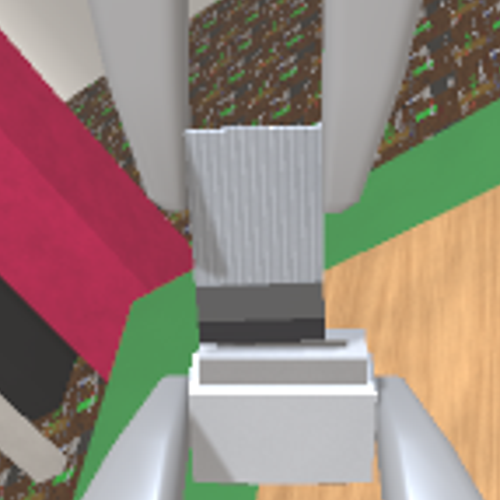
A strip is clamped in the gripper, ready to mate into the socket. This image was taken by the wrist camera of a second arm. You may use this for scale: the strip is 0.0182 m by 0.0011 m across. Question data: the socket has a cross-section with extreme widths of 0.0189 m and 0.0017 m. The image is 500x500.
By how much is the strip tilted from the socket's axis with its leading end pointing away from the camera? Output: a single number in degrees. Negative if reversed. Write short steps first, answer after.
Leading end at [262, 341]
30 mm back along its center line: [253, 153]
If it were straight, that would be at [260, 156]
The difference has a component of 2.8 px farther from the camera
At about 3.24 px/mm, that's 2.8 / 3.24 = 0.9 mm
Its rear end leans asin(0.9 / 30) = 2° that way, so its leading end points closer to the camera
So: -2
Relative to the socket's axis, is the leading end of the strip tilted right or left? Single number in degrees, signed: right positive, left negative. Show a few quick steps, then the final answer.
Leading end at [262, 341]
30 mm back along its center line: [253, 153]
If it were straight, that would be at [260, 156]
The difference has a component of 6.5 px left
At about 7.48 px/mm, that's 6.5 / 7.48 = 0.9 mm
Its rear end leans asin(0.9 / 30) = 2° that way, so its leading end points right
So: 2
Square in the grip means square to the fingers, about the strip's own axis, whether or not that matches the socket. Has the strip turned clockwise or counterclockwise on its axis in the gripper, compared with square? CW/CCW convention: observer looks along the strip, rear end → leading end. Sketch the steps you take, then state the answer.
Across its leading end, its midline runs from [199, 343] to [324, 338]
Square in the fingers, that would run from [200, 340] to [324, 341]
So it's rolled about 4° counterclockwise
So: counterclockwise
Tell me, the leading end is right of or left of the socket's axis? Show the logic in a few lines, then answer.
Leading end at [262, 341], socket at [282, 343]
Gap along the axis ≈ 2.1 mm
Pushed straight in, it lands at [262, 352]
Its miss has a component of 20.3 px left
Scale that way ≈ 6.78 px/mm
Offset = 20.3 / 6.78 = 3.0 mm
So: left
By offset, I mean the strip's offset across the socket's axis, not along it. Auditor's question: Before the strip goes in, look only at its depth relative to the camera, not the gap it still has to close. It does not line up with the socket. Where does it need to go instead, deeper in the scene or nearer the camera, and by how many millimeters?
Deeper in the scene, 2.3 mm
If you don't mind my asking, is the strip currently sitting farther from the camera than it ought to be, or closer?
closer
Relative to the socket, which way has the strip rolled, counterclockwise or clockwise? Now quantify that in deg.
2 deg counterclockwise
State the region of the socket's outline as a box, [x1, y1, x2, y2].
[218, 340, 346, 346]
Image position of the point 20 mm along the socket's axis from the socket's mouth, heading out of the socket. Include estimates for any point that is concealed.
[282, 226]
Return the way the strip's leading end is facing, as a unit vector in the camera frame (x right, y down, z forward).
[0.03, 0.93, 0.37]
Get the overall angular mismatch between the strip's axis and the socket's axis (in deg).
2
